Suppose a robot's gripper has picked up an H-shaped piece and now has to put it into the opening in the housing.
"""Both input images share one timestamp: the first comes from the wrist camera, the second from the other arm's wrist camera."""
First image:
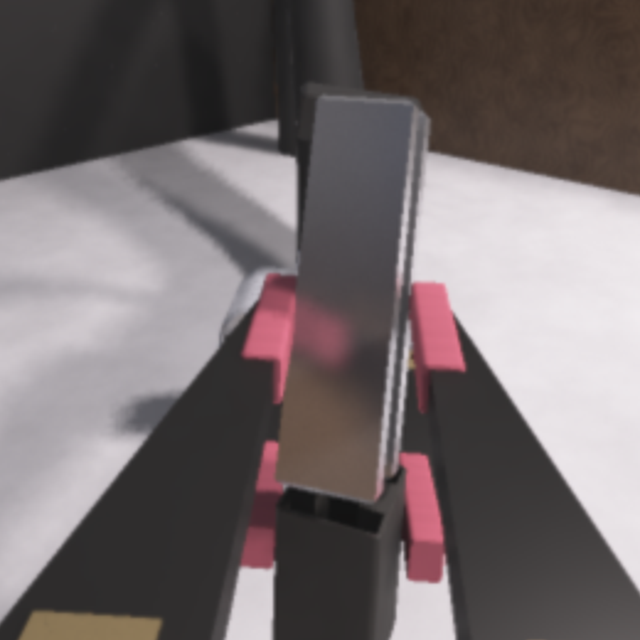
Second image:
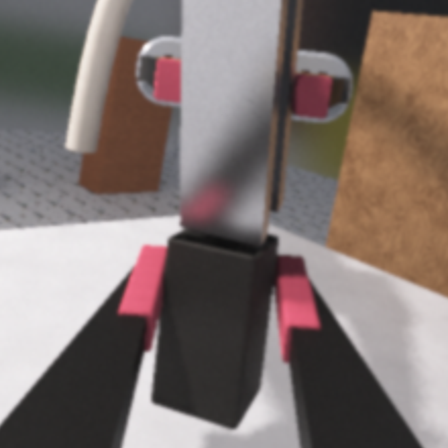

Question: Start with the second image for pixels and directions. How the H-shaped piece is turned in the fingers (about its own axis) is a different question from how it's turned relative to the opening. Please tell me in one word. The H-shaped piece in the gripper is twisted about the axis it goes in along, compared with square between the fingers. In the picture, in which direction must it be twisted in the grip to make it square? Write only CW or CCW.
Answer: CCW
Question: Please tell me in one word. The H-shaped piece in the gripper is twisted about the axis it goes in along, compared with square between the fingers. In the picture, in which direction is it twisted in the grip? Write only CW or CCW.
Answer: CW
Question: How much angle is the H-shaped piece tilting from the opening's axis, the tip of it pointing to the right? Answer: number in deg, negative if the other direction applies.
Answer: +3.0
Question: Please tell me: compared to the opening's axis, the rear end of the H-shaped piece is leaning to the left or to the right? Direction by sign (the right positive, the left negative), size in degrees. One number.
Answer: -3.0
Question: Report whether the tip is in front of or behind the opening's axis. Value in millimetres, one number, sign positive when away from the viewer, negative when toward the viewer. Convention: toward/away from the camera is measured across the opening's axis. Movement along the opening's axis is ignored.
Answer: +4.4
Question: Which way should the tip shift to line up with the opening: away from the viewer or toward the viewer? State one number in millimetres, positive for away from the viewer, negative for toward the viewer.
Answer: -4.4
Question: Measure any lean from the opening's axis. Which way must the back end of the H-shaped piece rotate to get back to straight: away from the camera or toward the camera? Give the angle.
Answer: Away from the camera, 20.4°
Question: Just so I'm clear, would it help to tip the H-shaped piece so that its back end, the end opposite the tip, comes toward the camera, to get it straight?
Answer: No
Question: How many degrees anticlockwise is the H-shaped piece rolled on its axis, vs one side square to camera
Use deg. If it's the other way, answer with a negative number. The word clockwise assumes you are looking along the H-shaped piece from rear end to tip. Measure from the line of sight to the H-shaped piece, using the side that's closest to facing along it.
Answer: -16.8
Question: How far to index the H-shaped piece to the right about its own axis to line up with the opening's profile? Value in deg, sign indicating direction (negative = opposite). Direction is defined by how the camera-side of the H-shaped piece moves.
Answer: -1.3
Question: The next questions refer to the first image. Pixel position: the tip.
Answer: (338, 478)
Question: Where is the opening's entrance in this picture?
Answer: (343, 485)
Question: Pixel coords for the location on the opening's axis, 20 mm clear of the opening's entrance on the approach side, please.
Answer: (347, 420)
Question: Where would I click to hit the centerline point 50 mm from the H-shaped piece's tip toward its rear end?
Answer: (358, 285)
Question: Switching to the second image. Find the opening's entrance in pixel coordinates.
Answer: (225, 237)
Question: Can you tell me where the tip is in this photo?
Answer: (233, 216)
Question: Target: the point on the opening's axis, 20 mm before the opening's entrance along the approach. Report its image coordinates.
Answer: (232, 174)
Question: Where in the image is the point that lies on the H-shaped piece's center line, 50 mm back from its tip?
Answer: (241, 70)
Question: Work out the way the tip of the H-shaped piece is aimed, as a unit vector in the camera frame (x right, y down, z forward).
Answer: [-0.03, 0.90, 0.43]
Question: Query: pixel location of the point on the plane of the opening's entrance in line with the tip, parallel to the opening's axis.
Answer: (231, 233)
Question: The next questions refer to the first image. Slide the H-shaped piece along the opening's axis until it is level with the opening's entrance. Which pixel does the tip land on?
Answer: (337, 497)
